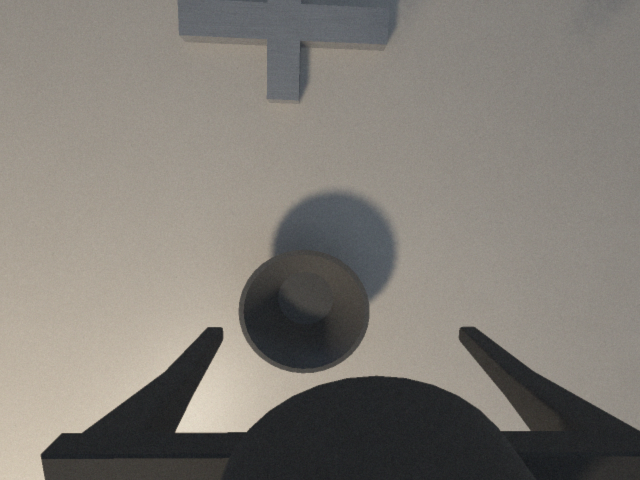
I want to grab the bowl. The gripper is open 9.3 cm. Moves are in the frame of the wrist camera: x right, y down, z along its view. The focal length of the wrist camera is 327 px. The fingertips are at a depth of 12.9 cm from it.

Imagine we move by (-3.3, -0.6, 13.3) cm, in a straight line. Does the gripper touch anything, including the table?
Yes.

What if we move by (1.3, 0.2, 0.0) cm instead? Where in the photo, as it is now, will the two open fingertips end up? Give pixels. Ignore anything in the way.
(256, 338) and (492, 337)
